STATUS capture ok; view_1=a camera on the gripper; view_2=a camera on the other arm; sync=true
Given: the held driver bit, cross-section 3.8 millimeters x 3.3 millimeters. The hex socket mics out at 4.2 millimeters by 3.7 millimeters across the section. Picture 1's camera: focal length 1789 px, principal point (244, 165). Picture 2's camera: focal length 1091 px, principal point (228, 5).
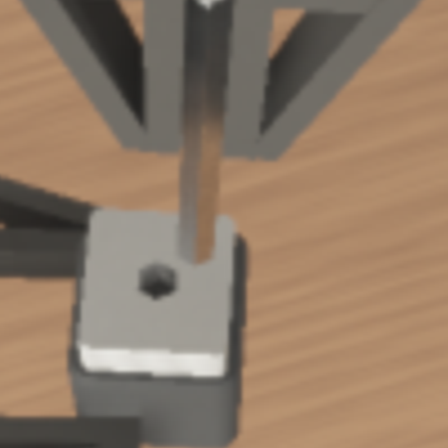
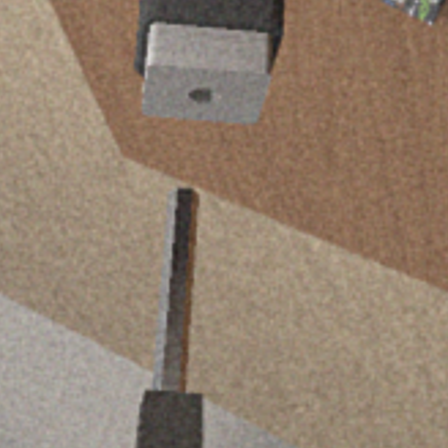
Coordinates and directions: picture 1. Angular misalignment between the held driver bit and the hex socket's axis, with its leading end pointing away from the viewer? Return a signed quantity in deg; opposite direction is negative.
+1.0
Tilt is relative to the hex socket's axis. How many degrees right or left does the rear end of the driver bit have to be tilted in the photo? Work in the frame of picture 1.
1.8° left.
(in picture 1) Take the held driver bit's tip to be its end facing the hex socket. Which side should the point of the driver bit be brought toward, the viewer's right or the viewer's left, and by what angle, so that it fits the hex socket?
The viewer's right, 1.8°
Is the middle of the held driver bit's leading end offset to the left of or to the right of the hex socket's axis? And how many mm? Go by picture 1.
right, 3.7 mm
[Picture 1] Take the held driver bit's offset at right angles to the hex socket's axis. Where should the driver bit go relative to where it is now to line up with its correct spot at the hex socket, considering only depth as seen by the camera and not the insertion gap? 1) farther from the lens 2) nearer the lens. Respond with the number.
1
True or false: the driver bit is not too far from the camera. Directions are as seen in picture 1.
True
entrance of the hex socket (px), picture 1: (157, 280)
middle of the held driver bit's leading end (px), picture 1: (195, 248)
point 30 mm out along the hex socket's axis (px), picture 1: (147, 130)
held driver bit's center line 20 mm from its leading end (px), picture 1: (201, 147)
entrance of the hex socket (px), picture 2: (204, 95)
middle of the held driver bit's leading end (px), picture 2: (184, 190)
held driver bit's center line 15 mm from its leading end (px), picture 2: (174, 317)
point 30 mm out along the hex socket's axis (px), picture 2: (191, 345)
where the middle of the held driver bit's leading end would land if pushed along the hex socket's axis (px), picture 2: (189, 108)
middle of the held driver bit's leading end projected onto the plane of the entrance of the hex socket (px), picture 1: (196, 297)
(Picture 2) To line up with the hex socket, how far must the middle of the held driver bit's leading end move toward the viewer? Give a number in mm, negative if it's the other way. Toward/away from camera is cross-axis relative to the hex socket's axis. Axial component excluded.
+3.7
